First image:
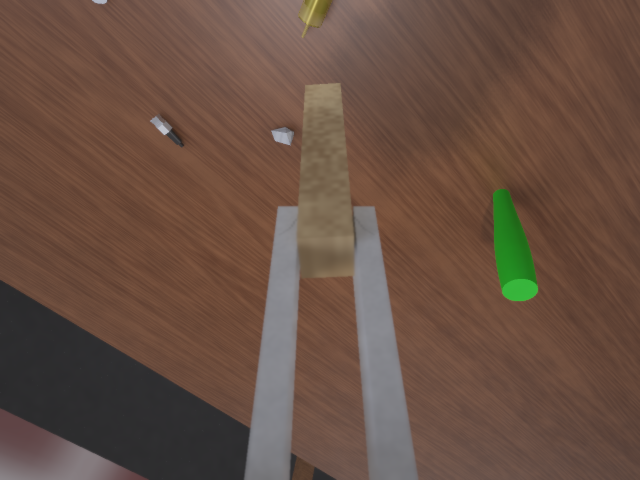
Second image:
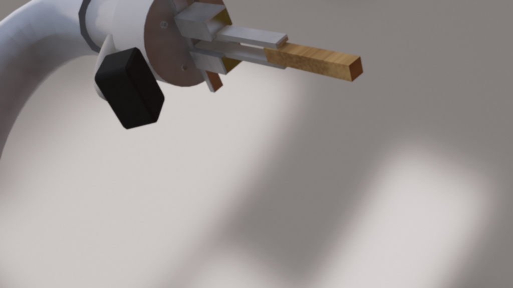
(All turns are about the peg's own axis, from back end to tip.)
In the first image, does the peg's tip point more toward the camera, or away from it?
Away
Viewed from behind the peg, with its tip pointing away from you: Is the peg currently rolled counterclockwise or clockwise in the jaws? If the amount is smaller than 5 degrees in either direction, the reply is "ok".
ok
